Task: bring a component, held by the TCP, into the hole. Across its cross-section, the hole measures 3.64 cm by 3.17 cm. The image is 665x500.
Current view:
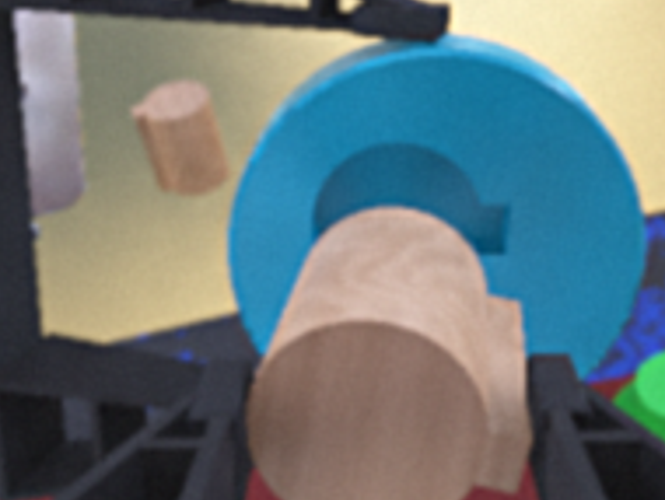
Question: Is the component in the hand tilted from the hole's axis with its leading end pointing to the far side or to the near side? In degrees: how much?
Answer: 1 deg to the far side
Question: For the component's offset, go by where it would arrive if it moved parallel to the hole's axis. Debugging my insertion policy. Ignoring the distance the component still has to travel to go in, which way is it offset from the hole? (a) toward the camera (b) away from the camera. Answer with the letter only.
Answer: b
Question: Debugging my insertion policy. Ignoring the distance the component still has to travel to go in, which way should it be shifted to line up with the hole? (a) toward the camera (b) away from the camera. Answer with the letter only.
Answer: a
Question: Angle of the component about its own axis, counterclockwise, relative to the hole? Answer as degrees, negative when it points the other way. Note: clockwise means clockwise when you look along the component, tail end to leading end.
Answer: -9
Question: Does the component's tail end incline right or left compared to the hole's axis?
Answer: left
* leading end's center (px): (392, 297)
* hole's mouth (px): (397, 226)
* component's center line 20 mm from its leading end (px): (382, 350)
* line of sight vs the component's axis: 23 deg
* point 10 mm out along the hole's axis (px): (398, 244)
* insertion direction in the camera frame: [0.00, -0.38, 0.92]
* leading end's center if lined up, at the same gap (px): (400, 289)
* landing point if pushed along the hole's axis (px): (391, 233)
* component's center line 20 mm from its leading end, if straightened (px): (394, 351)
